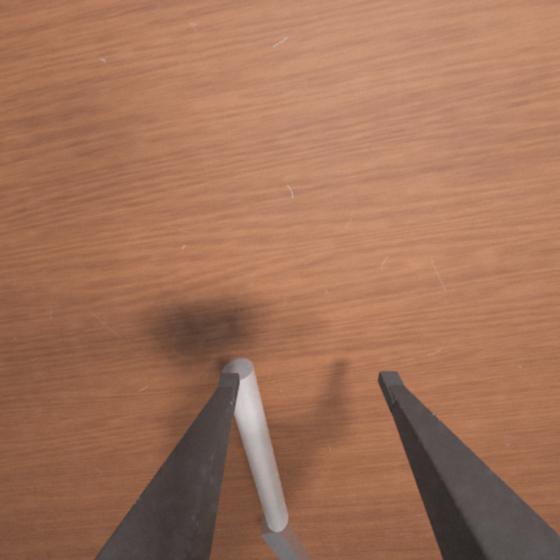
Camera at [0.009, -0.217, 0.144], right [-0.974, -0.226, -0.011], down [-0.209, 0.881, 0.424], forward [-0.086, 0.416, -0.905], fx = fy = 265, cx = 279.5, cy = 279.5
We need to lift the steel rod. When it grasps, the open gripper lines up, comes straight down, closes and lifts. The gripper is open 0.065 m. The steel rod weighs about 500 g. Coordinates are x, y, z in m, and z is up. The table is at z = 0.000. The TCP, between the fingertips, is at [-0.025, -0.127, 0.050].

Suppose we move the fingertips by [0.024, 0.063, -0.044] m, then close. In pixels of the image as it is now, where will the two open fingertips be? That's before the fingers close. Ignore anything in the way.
[201, 389] and [292, 388]

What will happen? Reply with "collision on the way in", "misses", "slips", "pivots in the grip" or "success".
pivots in the grip

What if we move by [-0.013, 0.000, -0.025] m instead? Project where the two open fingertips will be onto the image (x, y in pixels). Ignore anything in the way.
[268, 347] and [384, 346]

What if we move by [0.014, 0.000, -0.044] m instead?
[227, 320] and [333, 318]

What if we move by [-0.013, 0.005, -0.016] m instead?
[266, 365] and [387, 363]

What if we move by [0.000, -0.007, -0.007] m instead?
[244, 356] and [378, 354]

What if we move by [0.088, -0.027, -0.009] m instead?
[51, 281] and [200, 278]
